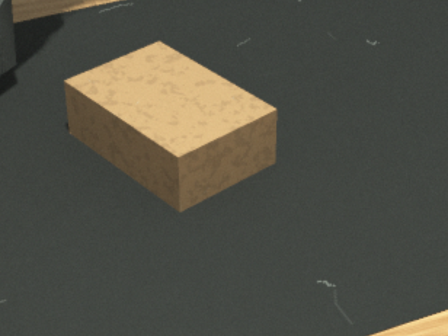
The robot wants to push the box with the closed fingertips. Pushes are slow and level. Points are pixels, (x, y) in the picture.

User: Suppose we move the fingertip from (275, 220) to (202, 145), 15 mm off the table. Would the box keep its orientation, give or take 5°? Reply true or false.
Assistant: true
